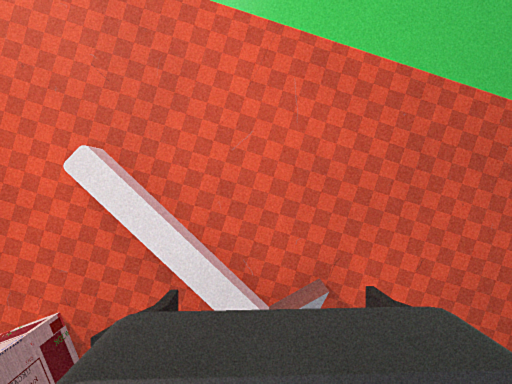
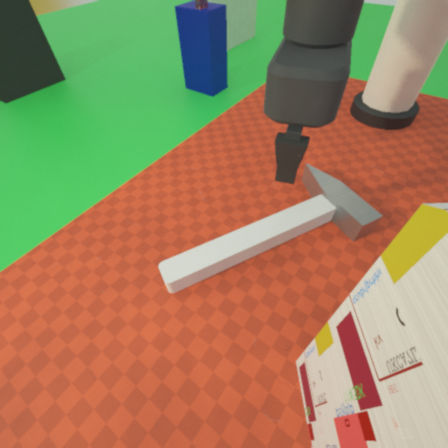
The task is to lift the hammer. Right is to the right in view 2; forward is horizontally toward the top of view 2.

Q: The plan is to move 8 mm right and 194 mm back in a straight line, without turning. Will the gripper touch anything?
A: Yes
